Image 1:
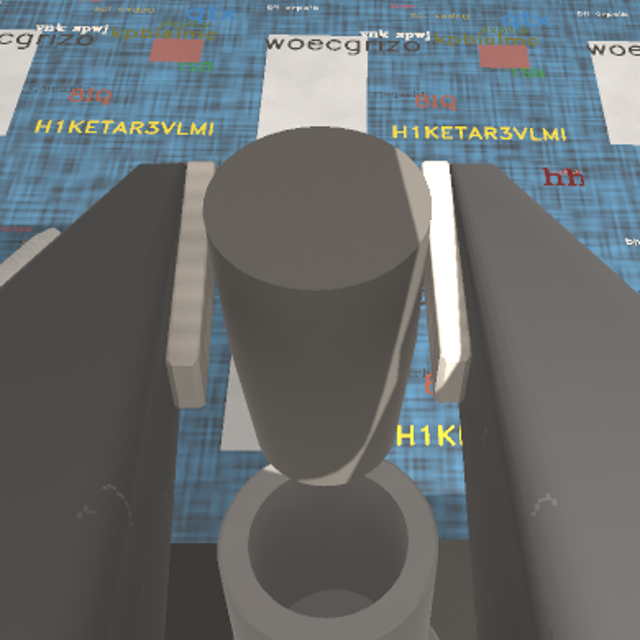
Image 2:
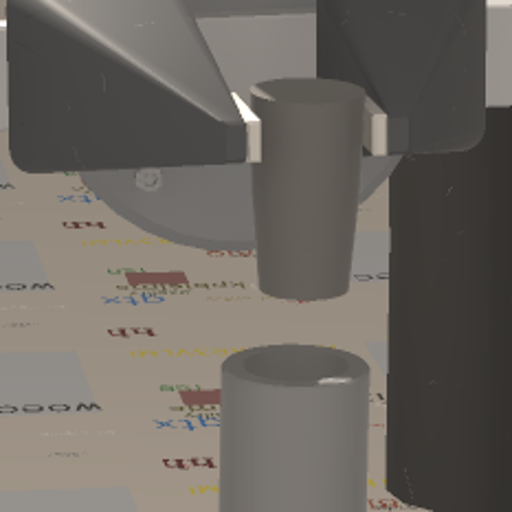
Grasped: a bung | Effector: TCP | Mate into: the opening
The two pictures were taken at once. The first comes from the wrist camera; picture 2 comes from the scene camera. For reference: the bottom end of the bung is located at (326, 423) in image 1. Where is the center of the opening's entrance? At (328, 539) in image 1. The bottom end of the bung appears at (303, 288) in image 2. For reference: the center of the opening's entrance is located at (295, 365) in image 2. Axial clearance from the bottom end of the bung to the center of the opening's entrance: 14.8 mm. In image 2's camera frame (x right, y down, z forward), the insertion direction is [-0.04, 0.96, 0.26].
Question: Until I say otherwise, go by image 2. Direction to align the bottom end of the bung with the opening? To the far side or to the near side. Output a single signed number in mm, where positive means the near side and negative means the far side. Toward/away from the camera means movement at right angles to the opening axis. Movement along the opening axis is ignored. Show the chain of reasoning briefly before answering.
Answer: Image 2: tip at (303, 288), opening at (295, 365)
Image 1: tip at (326, 423), opening at (328, 539)
Let g be the gap along the axis, d the offset away from image 2's camera, and s the offset to the right in image 2
s ≈ 1.1 mm
In image 2 it looks 12.5 mm out along the axis: 0.96 g + 0.29 d = 12.5
In image 1 it looks 11.7 mm out along the axis: 0.45 g - 0.87 d + 0.22 s = 11.7
Solving: g = 14.7 mm, d = -5.6 mm
Final answer: -5.6
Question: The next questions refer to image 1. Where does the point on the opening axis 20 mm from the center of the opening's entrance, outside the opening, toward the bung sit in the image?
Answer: (324, 444)
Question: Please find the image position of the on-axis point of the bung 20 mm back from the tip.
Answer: (322, 302)
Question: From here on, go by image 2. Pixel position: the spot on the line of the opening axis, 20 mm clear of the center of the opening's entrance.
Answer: (298, 248)
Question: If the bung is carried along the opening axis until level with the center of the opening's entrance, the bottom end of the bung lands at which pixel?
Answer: (301, 375)
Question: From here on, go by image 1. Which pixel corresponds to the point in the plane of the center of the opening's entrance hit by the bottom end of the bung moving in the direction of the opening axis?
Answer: (329, 493)
